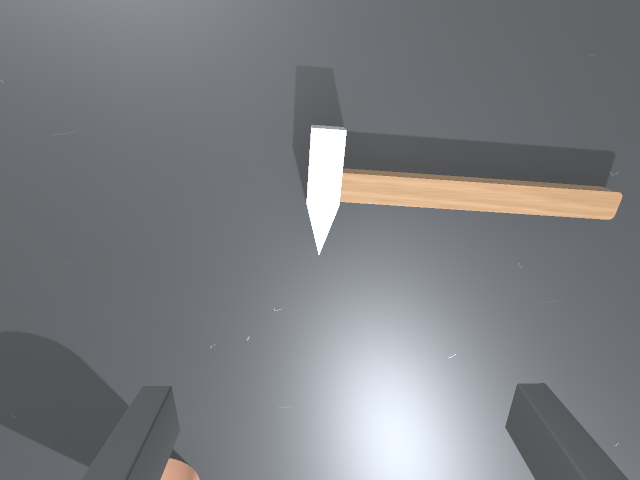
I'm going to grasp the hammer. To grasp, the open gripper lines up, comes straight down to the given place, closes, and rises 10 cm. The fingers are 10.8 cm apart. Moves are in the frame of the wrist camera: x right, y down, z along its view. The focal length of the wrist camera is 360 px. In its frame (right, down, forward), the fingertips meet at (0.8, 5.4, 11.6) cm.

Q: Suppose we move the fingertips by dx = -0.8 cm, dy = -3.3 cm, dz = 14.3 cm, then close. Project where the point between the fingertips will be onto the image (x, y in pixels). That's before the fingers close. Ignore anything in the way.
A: (320, 269)

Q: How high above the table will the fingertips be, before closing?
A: 0.8 cm

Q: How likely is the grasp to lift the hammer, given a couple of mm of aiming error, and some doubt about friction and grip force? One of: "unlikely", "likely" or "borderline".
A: unlikely
